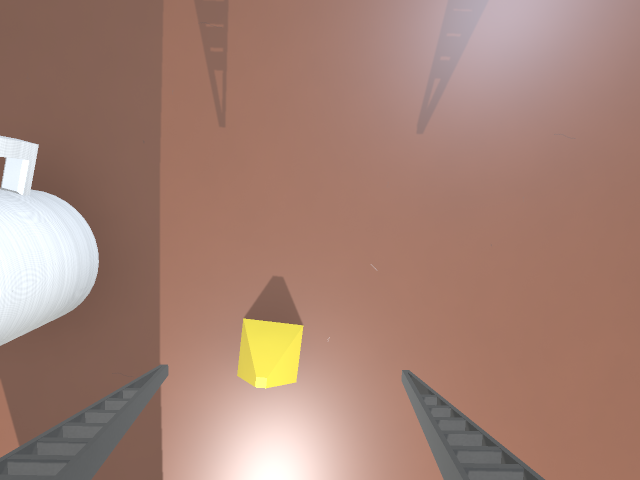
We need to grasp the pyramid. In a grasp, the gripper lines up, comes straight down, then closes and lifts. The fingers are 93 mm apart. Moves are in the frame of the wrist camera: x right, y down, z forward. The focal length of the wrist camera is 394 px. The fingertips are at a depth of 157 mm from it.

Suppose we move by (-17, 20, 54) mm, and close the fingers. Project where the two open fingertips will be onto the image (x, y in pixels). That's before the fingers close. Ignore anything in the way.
(174, 374) and (348, 378)

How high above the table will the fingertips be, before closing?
37 mm

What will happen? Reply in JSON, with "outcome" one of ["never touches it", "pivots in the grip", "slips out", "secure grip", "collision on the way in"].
{"outcome": "secure grip"}

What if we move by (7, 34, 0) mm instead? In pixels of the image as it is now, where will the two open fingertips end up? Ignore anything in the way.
(186, 456) and (419, 460)

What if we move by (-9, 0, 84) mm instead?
(206, 324) and (358, 328)

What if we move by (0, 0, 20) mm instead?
(185, 355) and (392, 360)

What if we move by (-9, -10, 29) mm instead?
(172, 327) and (370, 332)
